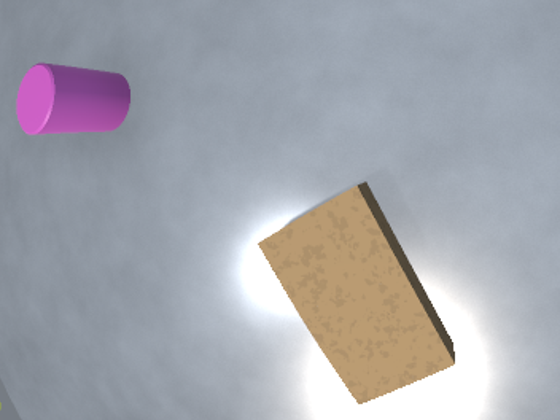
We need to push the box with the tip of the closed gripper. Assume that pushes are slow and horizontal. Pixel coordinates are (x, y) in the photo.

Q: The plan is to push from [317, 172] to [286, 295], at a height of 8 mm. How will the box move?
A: It slides, and turns counterclockwise by about 35° (seen from above).
